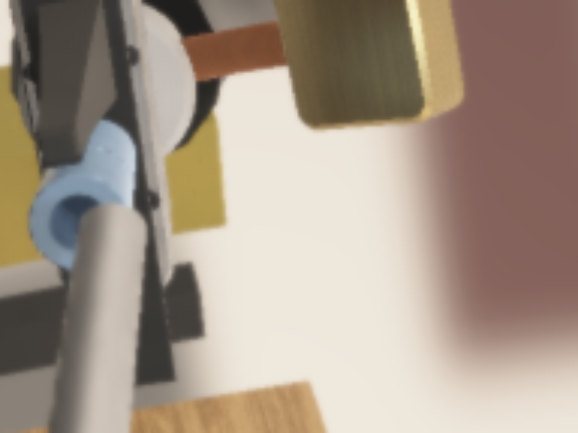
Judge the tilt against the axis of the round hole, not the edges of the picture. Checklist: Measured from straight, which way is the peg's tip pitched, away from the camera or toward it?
The tip is pitched 23.4° toward the camera.

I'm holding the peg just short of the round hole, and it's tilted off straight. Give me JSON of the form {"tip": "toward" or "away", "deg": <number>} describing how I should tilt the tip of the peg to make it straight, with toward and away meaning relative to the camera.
{"tip": "away", "deg": 23.4}

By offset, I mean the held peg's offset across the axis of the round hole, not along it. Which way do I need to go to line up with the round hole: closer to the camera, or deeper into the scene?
Deeper into the scene.

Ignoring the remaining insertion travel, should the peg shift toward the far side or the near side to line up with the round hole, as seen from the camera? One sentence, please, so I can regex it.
It should shift toward the far side.

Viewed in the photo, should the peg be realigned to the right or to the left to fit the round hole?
Left
